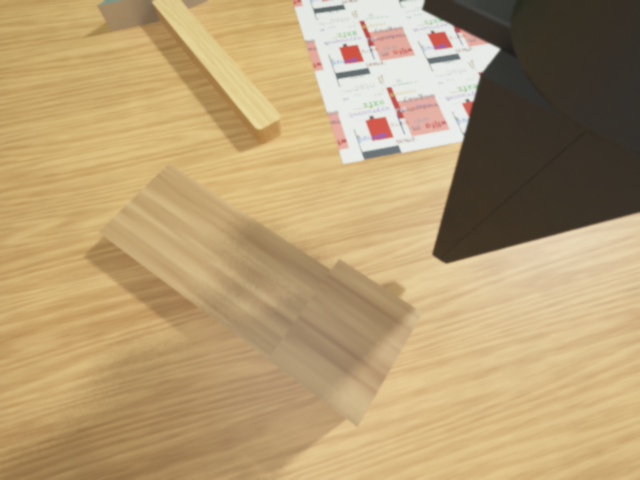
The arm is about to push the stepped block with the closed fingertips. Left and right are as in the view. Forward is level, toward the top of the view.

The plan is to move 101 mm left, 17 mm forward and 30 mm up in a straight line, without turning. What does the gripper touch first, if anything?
Nothing
